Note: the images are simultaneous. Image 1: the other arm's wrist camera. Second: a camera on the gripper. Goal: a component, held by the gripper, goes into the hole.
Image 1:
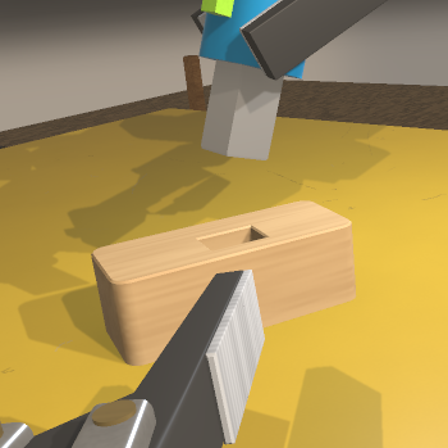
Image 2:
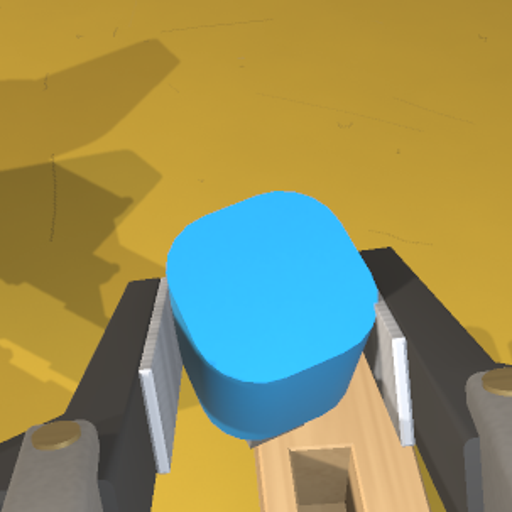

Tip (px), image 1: (234, 154)
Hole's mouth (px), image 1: (232, 237)
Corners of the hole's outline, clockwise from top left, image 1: (197, 238), (250, 225), (267, 236), (212, 250)
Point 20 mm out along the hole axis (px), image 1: (224, 173)
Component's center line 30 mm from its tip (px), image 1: (255, 43)
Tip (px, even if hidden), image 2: (258, 400)
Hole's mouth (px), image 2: (327, 484)
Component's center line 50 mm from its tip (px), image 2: (270, 281)
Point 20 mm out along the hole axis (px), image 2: (332, 427)
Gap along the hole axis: 0.028 m
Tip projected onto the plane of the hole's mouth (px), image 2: (260, 482)
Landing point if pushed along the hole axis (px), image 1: (245, 251)
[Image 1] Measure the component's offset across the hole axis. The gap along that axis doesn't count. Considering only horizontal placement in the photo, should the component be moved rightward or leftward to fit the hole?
It should be moved leftward.
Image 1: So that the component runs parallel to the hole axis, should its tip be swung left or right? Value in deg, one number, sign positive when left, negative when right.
-17
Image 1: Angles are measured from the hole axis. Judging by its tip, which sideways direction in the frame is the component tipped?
Left
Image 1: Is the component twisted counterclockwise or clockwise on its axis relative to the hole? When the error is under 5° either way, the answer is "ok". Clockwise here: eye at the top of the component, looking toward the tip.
Counterclockwise
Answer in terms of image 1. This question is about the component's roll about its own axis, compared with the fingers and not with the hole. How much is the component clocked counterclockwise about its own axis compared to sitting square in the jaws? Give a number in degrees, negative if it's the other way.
18
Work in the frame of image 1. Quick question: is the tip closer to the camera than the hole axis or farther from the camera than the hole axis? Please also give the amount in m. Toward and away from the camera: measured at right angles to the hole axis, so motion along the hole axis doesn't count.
Closer, 0.013 m
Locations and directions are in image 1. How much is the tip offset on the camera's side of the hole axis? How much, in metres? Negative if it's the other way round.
0.013
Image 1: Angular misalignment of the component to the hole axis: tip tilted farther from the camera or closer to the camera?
Closer
